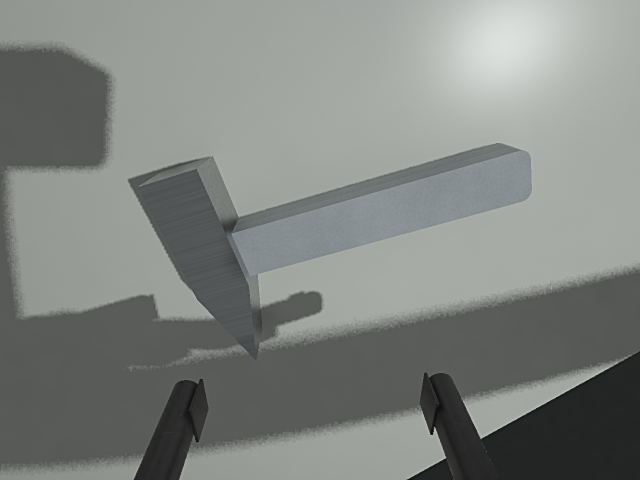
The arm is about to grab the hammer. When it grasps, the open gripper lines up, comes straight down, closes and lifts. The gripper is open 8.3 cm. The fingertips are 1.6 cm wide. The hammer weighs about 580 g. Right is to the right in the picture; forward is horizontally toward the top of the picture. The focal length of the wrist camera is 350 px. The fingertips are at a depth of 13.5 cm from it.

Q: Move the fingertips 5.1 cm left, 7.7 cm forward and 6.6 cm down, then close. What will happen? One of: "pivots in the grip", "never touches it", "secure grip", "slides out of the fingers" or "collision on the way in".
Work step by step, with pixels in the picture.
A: Open fingertips: (109, 156) and (290, 154)
Their height above the table: 1.6 cm
Way in: clear.
The fingers overlap it by 1.2 cm from their tips.
They meet a corner or a slope.
That's too steep for friction to hold.
Answer: slides out of the fingers
